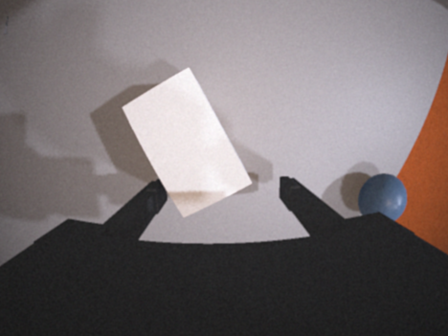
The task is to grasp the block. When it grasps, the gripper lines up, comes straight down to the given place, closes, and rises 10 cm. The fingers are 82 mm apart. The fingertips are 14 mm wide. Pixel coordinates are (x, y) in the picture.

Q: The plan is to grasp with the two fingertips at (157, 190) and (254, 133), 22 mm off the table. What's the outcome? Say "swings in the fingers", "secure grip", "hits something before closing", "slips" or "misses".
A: secure grip
